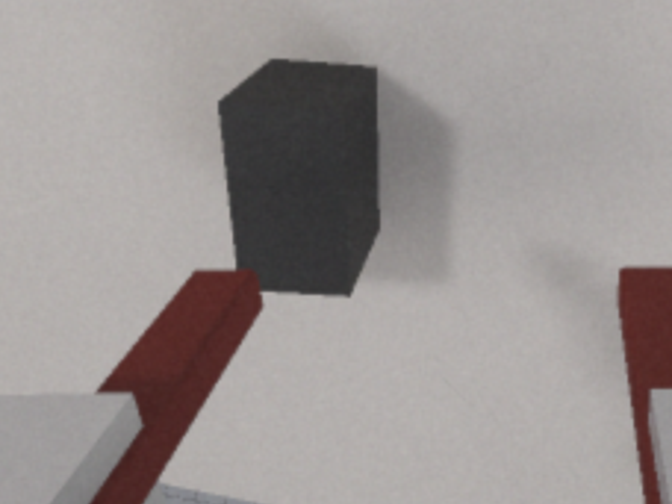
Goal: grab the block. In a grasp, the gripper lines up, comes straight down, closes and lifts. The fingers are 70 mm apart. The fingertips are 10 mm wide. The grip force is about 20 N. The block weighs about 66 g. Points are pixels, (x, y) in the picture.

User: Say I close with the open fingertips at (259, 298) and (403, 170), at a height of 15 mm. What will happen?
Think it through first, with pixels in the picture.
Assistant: Way in: clear.
The fingers overlap it by 24 mm from their tips.
They meet a corner or a slope.
That's too steep for friction to hold.
Answer: It slips out as the fingers close.
